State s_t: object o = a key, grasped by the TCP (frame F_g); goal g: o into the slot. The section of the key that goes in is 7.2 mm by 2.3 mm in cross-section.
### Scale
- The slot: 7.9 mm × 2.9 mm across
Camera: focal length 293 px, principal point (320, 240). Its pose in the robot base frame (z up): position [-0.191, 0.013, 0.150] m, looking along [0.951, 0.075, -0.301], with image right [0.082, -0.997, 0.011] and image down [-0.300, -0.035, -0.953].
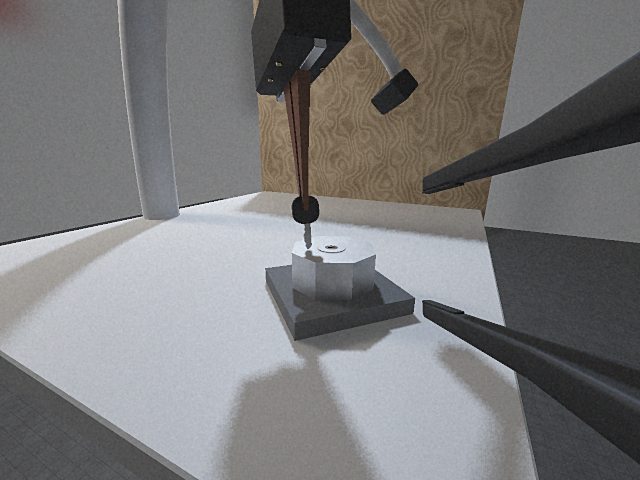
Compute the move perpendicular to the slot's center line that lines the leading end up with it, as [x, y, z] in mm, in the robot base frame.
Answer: [7.4, -22.4, 0.0]
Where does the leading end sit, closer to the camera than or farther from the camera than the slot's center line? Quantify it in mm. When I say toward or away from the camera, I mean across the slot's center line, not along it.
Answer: Hard to tell from this view: probably between 13.0 mm closer and 0.0 mm. A closer look or another angle would help.
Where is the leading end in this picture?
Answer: (308, 248)
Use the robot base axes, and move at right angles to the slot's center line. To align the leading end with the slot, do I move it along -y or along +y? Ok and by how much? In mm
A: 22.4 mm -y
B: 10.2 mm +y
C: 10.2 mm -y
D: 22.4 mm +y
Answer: A
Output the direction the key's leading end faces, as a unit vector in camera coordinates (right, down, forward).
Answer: [0.06, 0.99, 0.15]
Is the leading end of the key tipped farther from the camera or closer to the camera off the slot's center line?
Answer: Closer
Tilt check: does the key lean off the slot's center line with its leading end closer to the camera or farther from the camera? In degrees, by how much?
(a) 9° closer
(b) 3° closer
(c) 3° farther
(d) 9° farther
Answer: a
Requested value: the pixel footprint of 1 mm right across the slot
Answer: 1.0
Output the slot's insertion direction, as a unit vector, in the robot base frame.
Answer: [0.00, 0.00, -1.00]
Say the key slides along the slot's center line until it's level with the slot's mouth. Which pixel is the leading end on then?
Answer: (308, 248)
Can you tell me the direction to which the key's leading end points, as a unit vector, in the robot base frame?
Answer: [-0.15, -0.08, -0.99]
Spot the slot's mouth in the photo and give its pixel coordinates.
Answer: (331, 247)
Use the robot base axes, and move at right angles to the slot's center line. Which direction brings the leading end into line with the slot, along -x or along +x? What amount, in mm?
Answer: Can't tell exactly from this view: probably between 3.0 mm -x and 10.0 mm +x. I'd look again from closer, or from another side.
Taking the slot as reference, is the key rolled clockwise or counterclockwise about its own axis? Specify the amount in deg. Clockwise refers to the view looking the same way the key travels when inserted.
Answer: Unclear from this view: probably between 46° clockwise and 17° counterclockwise. A closer look or another angle would help.
